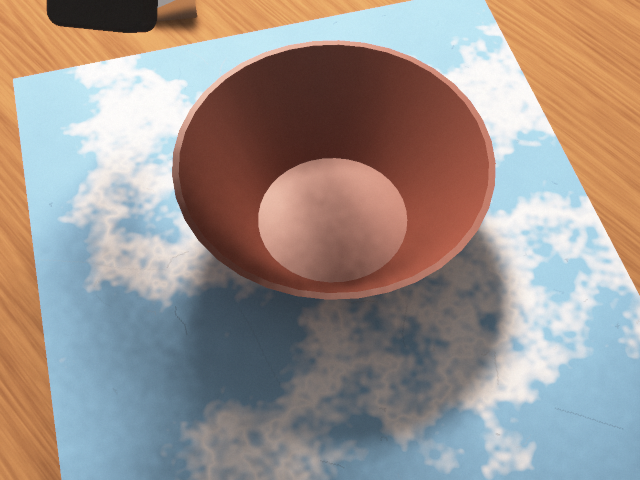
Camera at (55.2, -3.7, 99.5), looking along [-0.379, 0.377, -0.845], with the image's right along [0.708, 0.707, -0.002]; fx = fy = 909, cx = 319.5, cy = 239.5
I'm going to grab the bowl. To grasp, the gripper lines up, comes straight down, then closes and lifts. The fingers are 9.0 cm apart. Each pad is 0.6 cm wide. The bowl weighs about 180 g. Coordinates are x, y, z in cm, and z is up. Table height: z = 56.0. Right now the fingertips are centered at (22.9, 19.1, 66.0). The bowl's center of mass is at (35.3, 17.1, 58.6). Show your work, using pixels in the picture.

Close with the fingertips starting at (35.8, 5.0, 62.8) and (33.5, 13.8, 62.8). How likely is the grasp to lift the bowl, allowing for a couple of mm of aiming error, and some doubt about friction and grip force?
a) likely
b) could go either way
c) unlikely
Open fingertips: (155, 300) and (260, 164)
Their height above the table: 6.8 cm
Way in: clear.
Between the pads: nothing. They close 0.8 cm short of it.
Answer: c
